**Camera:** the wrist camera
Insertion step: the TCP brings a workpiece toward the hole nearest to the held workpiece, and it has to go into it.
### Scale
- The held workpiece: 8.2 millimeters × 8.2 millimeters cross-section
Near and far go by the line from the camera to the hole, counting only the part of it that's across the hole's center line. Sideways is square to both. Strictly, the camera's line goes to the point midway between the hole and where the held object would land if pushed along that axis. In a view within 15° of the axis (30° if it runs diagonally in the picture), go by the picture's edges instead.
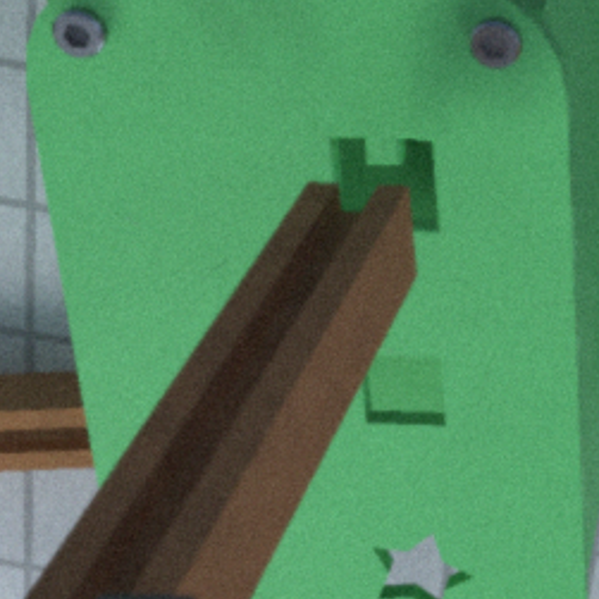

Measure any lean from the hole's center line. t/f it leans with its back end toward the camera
false
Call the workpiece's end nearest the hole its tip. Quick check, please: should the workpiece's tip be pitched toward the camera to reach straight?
No
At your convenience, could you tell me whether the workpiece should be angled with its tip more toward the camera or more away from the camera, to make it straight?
Away
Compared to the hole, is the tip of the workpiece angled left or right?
Right.
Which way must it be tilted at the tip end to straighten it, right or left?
left
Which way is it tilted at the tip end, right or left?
right
